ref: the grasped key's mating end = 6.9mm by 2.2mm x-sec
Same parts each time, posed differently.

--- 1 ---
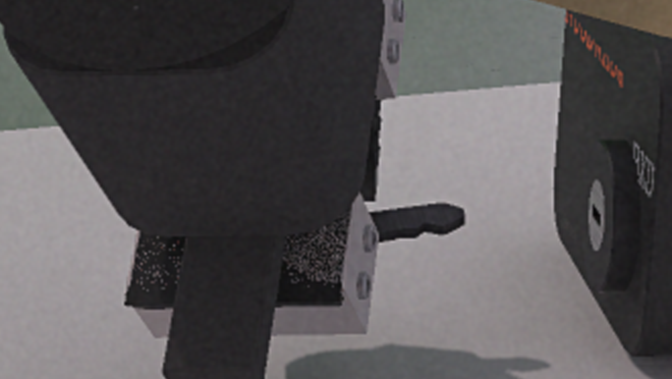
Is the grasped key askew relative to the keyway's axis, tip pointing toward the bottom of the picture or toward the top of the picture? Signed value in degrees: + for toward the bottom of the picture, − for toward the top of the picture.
-7
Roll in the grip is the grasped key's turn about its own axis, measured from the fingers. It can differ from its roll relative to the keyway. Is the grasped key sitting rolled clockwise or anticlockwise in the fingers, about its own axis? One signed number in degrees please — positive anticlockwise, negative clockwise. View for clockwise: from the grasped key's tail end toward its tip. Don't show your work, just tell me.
27
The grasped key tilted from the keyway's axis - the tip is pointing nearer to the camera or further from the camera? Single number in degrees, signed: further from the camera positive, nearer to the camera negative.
2
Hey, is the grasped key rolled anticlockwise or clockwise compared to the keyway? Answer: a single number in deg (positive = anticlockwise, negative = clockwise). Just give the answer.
-19
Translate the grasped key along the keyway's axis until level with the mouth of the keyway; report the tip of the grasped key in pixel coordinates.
(595, 215)
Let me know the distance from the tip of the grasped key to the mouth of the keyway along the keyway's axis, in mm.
24 mm

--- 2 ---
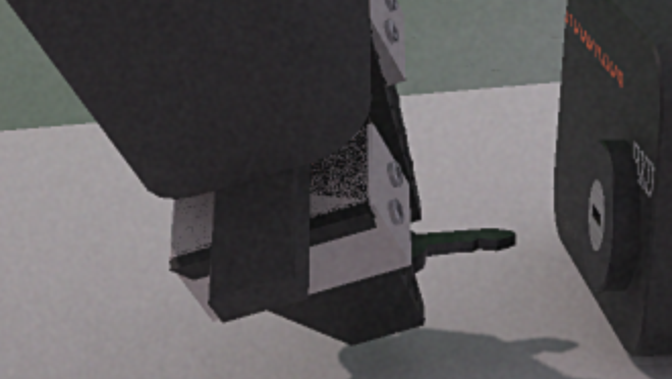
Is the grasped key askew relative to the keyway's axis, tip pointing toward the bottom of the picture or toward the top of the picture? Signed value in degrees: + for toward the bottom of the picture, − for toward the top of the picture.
-3
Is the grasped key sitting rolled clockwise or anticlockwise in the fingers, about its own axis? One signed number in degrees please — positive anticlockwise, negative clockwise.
32
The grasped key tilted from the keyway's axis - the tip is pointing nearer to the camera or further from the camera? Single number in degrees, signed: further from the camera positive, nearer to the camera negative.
11
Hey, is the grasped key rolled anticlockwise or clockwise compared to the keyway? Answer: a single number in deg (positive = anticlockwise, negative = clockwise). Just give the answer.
0
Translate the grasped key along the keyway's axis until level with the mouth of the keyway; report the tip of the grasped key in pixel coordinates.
(585, 237)
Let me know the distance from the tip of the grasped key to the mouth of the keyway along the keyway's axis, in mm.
13 mm

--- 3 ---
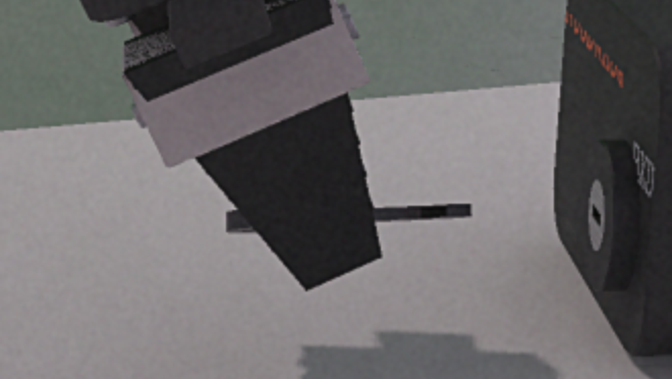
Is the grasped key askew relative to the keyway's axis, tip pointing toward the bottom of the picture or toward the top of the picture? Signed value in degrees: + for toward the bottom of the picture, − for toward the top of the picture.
-2
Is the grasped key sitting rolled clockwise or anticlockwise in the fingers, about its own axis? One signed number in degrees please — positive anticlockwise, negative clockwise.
21
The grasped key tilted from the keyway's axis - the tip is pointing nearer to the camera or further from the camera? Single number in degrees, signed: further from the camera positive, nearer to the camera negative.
-2
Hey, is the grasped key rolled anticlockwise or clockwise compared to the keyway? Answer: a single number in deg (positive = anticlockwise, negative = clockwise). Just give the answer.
21
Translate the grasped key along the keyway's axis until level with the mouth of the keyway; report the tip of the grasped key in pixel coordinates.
(605, 209)
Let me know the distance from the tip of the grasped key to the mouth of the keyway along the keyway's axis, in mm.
24 mm

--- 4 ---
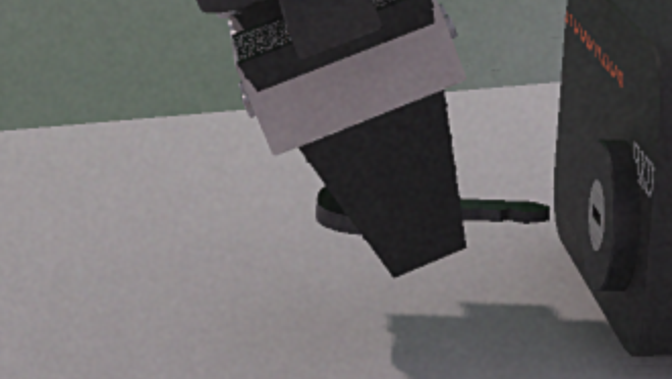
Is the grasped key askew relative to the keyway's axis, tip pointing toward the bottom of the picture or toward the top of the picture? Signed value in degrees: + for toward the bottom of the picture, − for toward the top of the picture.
3
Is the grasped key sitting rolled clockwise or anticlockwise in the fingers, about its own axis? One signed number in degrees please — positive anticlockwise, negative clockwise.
0
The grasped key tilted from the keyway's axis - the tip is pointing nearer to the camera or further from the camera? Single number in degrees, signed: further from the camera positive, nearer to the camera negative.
-8
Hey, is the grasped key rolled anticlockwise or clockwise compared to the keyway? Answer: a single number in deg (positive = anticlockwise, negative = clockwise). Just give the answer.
0
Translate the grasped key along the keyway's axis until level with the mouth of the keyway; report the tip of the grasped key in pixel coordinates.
(595, 213)
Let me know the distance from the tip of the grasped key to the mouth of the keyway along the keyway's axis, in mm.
8 mm

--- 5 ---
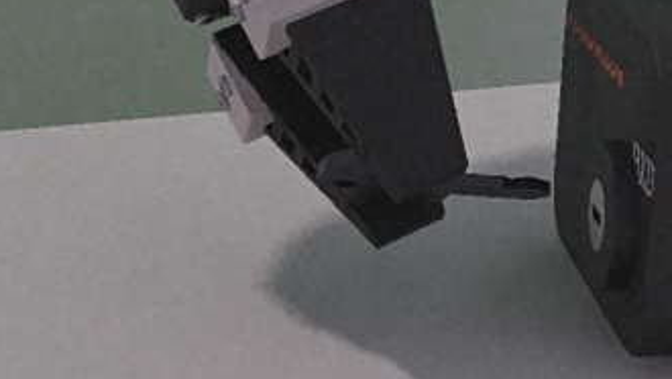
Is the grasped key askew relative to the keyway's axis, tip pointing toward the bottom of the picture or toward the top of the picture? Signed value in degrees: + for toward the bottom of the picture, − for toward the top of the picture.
4
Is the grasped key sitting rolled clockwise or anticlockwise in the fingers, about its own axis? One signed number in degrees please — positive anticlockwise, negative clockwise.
0
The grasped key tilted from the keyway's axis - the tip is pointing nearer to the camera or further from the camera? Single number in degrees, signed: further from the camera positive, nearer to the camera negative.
-3
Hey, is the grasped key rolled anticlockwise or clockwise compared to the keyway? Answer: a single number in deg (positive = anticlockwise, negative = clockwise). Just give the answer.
36
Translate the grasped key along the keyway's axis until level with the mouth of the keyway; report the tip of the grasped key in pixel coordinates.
(592, 189)
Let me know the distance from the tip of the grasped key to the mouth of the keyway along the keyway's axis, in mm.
8 mm

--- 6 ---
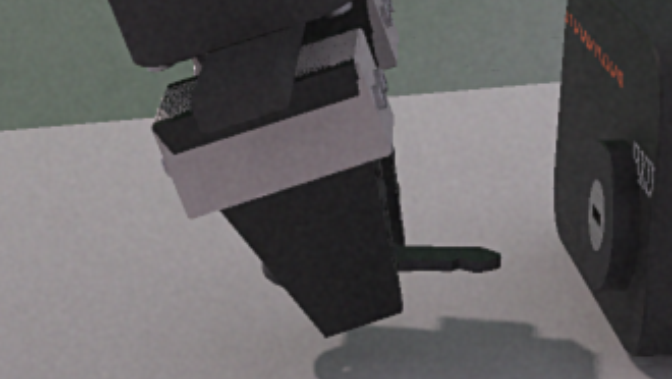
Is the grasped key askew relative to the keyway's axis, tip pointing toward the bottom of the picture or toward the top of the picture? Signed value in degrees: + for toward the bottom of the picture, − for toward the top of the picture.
2
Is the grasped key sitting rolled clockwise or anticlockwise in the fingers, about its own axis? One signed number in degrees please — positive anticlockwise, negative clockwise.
0
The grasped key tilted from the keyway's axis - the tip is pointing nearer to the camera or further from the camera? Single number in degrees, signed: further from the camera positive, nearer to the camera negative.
-1
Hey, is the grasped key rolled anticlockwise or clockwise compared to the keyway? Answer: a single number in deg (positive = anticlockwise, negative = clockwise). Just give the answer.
-5
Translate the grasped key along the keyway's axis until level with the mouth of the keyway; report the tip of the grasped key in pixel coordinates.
(595, 259)
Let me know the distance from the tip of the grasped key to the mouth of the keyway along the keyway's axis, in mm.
18 mm

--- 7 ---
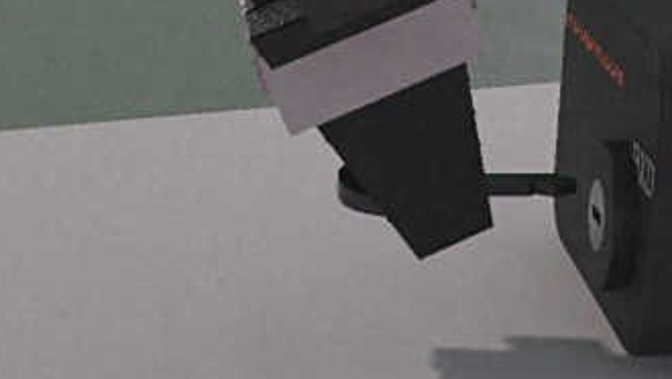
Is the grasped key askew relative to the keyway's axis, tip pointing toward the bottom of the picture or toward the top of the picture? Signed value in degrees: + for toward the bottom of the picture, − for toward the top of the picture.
0
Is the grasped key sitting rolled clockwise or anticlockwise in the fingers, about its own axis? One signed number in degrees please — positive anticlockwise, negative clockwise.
-1
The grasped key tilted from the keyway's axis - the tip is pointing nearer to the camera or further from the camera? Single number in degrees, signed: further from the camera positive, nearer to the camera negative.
0
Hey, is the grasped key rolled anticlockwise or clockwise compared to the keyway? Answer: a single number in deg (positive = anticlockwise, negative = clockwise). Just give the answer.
-1
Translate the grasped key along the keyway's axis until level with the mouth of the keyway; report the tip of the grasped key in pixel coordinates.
(608, 185)
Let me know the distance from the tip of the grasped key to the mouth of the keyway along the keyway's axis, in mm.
6 mm

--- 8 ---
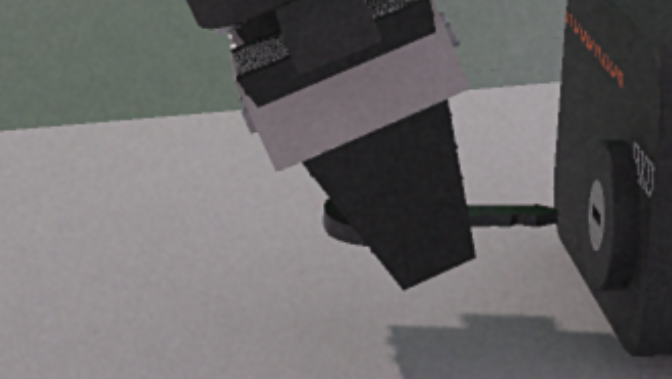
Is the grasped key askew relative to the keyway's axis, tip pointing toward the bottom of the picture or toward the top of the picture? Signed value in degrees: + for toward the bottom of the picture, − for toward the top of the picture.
0
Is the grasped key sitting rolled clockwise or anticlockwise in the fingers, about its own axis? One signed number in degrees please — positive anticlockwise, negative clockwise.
0
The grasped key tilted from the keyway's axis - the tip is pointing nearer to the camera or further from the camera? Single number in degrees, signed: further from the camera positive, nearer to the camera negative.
0
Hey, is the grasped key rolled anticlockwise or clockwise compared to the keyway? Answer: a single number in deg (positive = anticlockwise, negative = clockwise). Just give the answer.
0
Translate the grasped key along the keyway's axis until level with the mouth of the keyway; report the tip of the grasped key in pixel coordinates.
(596, 215)
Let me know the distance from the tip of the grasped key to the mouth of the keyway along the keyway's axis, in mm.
7 mm
